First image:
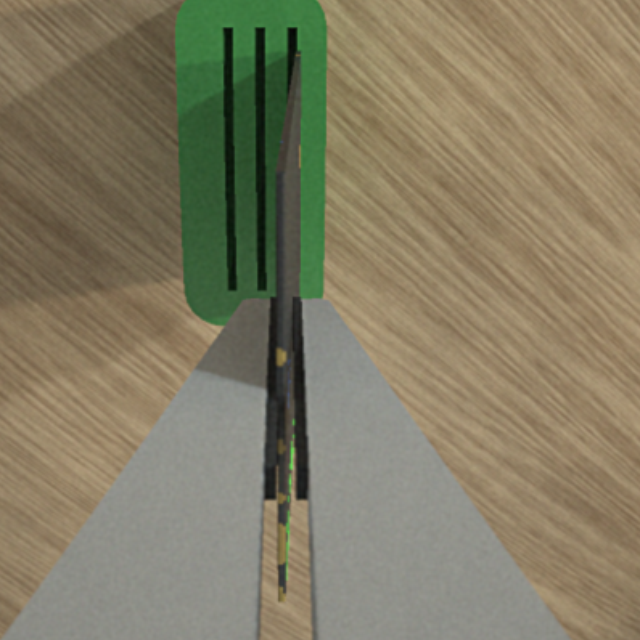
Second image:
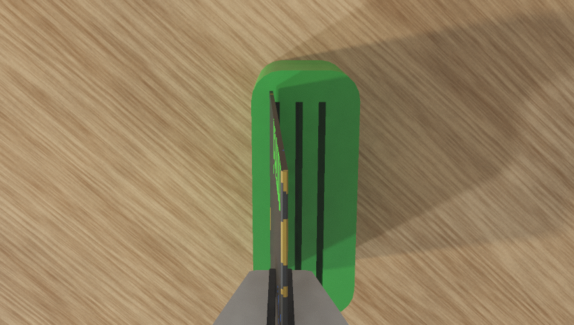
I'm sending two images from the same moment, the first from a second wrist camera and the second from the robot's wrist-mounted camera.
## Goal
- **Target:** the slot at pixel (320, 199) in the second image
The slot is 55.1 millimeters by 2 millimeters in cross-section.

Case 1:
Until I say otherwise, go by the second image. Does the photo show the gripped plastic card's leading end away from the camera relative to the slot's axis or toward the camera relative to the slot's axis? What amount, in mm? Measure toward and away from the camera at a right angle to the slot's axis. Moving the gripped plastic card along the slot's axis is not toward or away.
5.0 mm toward
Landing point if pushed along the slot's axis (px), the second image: [271, 186]
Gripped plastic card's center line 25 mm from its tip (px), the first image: [295, 226]
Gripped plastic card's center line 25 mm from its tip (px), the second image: [273, 217]
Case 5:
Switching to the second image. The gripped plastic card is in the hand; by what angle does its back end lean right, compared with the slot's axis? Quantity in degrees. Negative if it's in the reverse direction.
2
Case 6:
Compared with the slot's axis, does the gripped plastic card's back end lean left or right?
Right
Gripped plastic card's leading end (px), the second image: [271, 187]
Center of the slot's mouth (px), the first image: [229, 164]
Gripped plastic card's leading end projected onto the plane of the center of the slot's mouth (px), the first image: [298, 182]
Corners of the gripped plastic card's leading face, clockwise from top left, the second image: [269, 95], [272, 95], [273, 273], [270, 273]
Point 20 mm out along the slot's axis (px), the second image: [325, 223]
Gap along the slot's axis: 1.1 mm
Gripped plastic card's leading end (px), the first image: [298, 184]
